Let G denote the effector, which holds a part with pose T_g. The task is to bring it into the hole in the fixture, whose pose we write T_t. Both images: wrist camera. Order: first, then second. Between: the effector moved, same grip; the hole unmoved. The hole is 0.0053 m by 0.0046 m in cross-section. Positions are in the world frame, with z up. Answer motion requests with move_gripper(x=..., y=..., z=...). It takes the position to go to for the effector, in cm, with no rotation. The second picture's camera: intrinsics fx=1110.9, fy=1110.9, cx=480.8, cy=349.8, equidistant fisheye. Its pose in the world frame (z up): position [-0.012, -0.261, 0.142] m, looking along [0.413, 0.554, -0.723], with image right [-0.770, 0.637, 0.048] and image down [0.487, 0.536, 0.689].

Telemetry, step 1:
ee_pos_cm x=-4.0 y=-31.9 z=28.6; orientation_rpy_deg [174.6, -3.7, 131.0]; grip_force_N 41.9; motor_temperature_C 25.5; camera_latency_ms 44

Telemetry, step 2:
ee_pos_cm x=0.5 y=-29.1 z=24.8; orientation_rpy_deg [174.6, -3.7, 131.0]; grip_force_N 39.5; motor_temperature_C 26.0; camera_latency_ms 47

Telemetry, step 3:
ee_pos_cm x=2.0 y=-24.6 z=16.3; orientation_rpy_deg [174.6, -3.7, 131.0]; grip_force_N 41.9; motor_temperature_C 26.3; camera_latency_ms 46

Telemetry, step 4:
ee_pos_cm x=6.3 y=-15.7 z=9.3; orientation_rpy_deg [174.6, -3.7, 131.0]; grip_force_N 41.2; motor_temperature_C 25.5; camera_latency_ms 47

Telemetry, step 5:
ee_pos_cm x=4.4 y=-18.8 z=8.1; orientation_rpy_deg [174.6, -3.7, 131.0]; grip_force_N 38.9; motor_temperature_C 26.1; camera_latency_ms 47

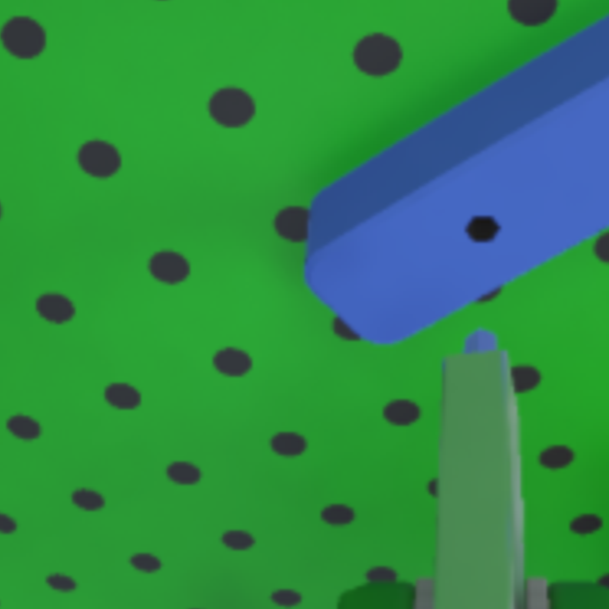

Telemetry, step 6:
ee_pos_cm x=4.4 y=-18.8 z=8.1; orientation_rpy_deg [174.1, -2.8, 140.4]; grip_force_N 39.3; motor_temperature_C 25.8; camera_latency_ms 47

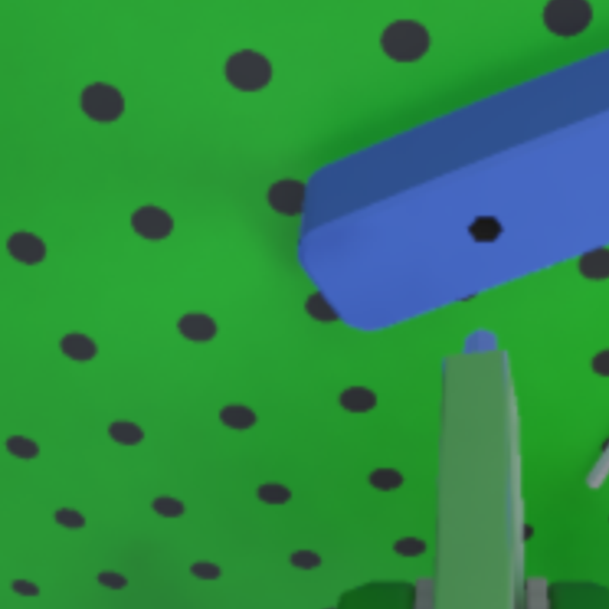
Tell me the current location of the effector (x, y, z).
x=4.4 y=-18.8 z=8.1
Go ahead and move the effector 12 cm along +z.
move_gripper(x=4.4, y=-18.8, z=20.1)
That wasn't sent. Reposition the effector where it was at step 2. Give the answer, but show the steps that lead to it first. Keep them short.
Now at x=4.4 y=-18.8 z=8.1
Move by x=-3.9 y=-10.3 z=16.7
x: 4.4 - 3.9 = 0.5
y: -18.8 - 10.3 = -29.1
z: 8.1 + 16.7 = 24.8
Final answer: move_gripper(x=0.5, y=-29.1, z=24.8)
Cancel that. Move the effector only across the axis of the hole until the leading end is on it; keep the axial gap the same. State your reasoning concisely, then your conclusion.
Now at x=4.4 y=-18.8 z=8.1
Move by x=-0.1 y=0.1 z=0.0
x: 4.4 - 0.1 = 4.3
y: -18.8 + 0.1 = -18.7
z: 8.1 + 0.0 = 8.1
Final answer: move_gripper(x=4.3, y=-18.7, z=8.1)
